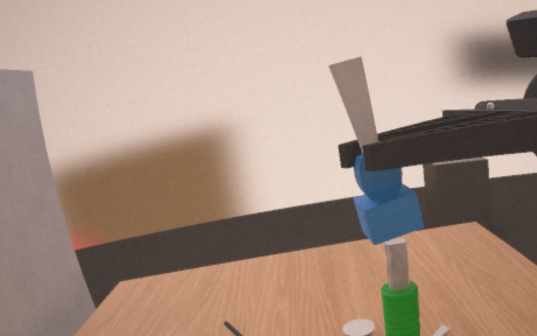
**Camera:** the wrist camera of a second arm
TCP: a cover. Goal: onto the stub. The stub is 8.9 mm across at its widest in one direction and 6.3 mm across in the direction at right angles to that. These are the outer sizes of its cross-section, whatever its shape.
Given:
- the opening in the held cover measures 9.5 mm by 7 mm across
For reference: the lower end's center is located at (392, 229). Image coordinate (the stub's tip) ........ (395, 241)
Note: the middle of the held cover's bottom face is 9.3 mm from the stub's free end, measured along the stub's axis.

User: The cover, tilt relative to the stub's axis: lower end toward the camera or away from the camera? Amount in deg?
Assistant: 5 deg away
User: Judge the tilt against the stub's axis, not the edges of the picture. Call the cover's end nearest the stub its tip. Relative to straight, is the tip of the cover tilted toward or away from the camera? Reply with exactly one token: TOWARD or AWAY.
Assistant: AWAY
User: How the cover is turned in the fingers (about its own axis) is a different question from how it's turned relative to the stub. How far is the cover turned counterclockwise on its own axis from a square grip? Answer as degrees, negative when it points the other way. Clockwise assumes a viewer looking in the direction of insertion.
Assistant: -22
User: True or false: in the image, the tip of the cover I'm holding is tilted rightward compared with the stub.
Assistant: True
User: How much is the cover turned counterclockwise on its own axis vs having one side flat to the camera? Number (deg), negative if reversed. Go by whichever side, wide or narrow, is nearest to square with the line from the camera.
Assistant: 13
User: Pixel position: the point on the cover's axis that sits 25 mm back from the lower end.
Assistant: (375, 167)
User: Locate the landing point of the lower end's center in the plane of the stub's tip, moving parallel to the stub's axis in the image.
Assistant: (394, 251)
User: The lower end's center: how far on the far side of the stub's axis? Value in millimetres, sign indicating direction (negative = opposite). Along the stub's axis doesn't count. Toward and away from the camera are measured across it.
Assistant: -11
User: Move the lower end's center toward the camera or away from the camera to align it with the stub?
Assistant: Away
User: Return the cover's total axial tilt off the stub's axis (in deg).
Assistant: 9
